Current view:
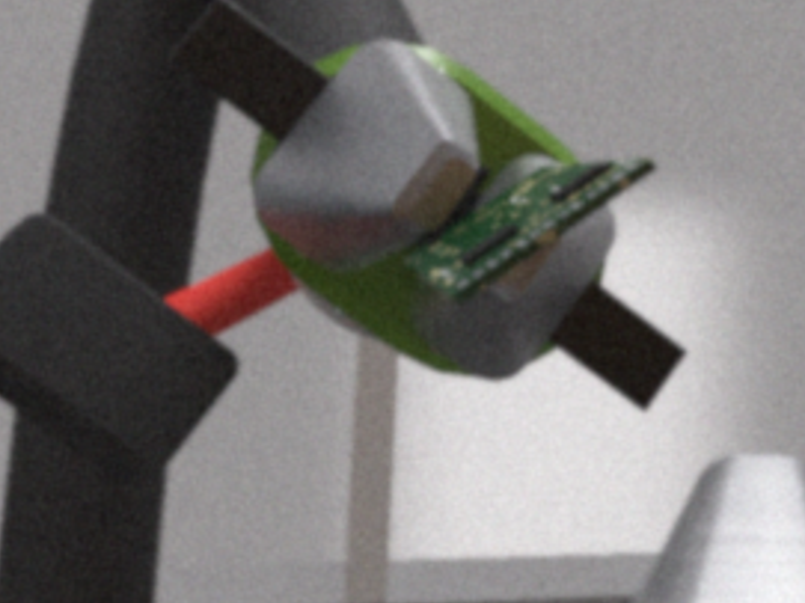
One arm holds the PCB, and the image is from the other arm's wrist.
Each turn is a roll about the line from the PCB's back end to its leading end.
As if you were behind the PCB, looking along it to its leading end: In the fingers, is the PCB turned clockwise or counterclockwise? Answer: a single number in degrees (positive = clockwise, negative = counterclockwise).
-19

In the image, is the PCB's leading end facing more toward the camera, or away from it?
toward
